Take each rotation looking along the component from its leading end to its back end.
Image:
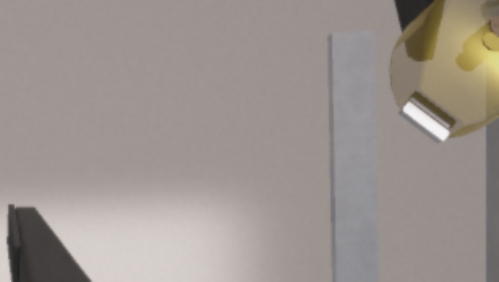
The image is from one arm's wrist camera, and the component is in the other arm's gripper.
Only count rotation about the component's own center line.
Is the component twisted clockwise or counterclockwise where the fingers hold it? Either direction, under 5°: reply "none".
counterclockwise

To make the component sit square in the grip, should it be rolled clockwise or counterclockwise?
clockwise
